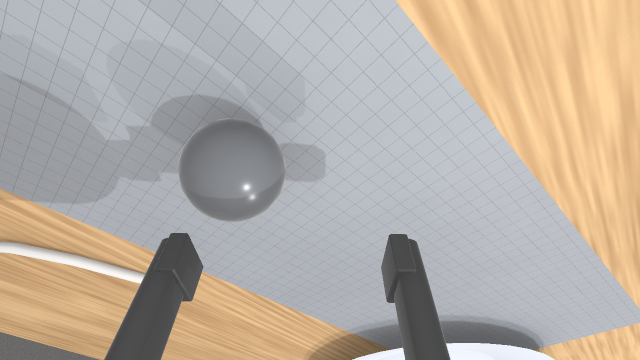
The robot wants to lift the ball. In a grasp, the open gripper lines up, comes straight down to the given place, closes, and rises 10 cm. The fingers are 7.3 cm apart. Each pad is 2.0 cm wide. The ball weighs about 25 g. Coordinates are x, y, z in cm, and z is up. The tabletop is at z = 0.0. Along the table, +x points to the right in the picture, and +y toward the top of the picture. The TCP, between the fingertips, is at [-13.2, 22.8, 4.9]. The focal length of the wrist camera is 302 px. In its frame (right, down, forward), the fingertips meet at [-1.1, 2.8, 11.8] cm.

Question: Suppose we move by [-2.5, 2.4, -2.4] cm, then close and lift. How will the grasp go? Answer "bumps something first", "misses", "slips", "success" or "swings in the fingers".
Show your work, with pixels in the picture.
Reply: Open fingertips: [137, 164] and [321, 164]
Their height above the table: 2.5 cm
Way in: clear.
The fingers overlap it by 1.8 cm from their tips.
Width at the pads: 4.1 cm
Once gripped, the pads press on it about 10° from head-on.
Weight: about 25 g
Center of mass: [234, 170], 0.6 cm horizontally from the middle of where it's gripped
The pads can hold that.
Answer: success
